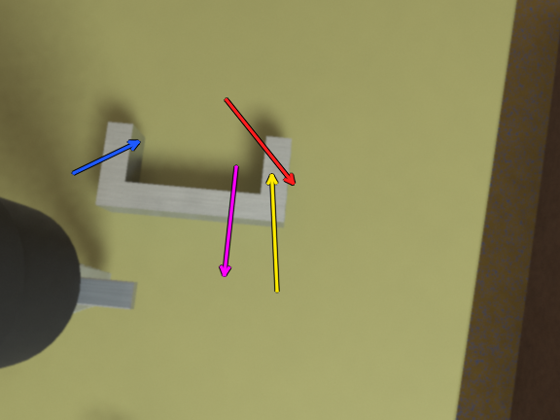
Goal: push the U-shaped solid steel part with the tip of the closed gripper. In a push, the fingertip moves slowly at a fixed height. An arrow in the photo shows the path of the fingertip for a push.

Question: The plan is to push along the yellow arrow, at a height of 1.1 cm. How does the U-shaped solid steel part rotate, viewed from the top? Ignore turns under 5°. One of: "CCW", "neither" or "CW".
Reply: CCW
